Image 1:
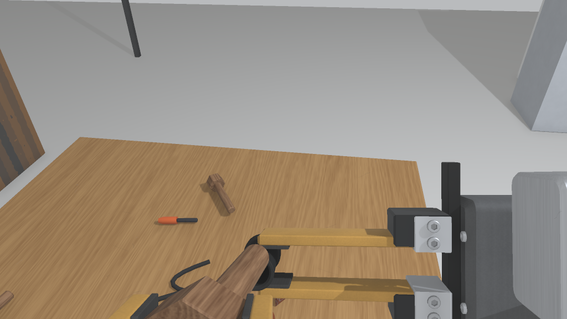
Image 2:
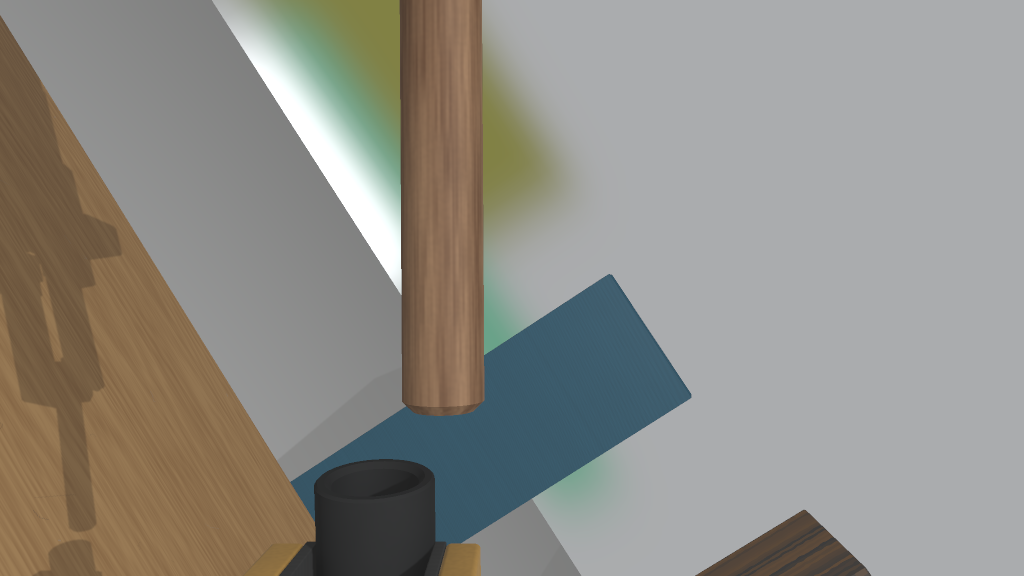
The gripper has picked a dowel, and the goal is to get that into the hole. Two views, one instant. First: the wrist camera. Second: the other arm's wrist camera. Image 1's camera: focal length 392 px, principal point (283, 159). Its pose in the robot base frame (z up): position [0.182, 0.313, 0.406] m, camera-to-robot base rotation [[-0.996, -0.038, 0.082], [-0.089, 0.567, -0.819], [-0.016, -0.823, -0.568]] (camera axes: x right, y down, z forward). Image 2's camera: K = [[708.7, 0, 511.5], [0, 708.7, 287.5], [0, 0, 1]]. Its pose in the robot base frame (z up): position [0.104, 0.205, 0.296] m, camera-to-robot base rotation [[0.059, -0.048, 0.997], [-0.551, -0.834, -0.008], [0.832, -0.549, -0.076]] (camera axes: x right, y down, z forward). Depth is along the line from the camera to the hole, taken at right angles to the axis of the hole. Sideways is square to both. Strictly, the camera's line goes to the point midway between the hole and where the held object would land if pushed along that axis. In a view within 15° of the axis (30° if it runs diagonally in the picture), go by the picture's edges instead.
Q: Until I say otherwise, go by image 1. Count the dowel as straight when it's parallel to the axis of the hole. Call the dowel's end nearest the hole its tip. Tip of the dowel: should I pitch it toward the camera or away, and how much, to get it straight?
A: Away, 2°
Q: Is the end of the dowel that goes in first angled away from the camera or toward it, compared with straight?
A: toward
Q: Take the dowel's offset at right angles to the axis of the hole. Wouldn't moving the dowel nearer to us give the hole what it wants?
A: No
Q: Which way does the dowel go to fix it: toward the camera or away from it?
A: Away from the camera, 11 mm.
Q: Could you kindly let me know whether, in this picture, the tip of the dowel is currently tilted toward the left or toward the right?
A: The tip is tilted toward the right.
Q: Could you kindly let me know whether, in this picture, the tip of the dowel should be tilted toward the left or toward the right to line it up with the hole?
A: The tip should be tilted toward the left.
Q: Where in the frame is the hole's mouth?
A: (255, 272)
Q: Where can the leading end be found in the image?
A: (256, 256)
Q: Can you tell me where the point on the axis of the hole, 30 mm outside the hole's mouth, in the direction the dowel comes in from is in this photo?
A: (247, 295)
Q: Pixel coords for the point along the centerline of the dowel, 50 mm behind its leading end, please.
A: (225, 298)
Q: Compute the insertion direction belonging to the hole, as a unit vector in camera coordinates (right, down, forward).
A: [0.04, -0.02, 1.00]
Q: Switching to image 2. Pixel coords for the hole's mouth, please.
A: (375, 477)
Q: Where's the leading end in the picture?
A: (443, 410)
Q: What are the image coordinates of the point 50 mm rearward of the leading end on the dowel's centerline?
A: (441, 73)
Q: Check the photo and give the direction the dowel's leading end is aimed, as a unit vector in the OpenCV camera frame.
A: [0.01, 1.00, 0.00]
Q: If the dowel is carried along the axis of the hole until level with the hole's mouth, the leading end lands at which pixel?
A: (444, 482)
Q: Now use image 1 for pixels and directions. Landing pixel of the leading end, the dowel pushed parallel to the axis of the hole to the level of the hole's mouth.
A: (258, 250)
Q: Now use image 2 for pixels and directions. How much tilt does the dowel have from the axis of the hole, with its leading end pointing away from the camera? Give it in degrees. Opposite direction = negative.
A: -5
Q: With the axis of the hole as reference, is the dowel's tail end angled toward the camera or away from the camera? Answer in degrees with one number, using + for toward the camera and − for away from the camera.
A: -5
